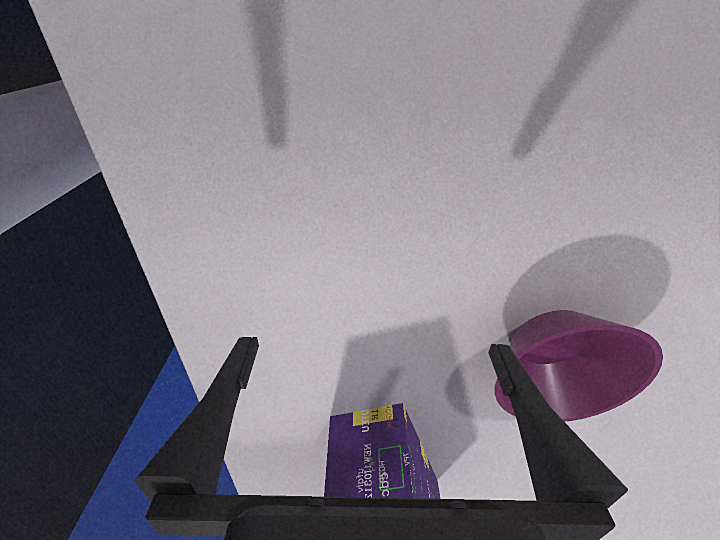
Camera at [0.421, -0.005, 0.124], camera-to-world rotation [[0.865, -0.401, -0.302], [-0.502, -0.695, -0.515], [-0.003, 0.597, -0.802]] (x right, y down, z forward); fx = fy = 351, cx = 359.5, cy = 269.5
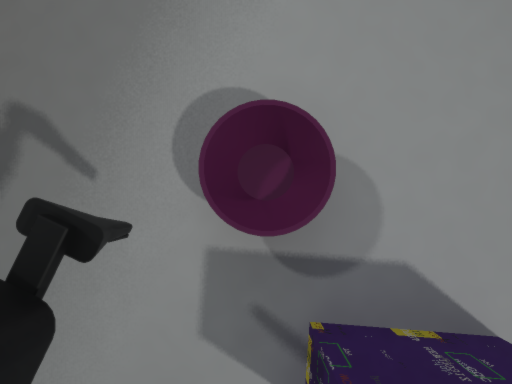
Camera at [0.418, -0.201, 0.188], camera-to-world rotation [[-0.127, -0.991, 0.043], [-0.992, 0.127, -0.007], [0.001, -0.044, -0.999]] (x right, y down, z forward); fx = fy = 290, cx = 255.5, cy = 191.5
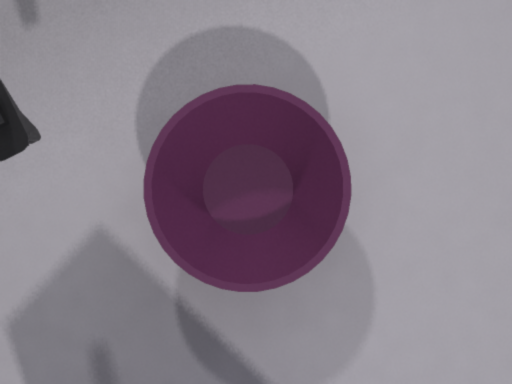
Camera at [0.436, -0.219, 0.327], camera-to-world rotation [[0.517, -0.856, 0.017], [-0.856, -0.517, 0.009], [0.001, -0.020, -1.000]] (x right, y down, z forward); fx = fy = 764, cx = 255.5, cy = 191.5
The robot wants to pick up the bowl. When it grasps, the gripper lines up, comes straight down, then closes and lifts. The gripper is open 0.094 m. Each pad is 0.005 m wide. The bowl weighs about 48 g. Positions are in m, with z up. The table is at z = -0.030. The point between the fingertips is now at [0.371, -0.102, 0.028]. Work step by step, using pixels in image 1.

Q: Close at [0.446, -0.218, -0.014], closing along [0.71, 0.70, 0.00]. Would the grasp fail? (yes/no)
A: Open fingertips: [530, 404] and [626, 306]
Their height above the table: 0.016 m
Way in: clear.
The fingers overlap it by 0.016 m from their tips.
Width at the pads: 0.086 m
Once gripped, the pads press on it about 10° from head-on.
Weight: about 48 g
Center of mass: [560, 355], 0.008 m horizontally from the middle of where it's gripped
The pads can hold that.
Answer: no
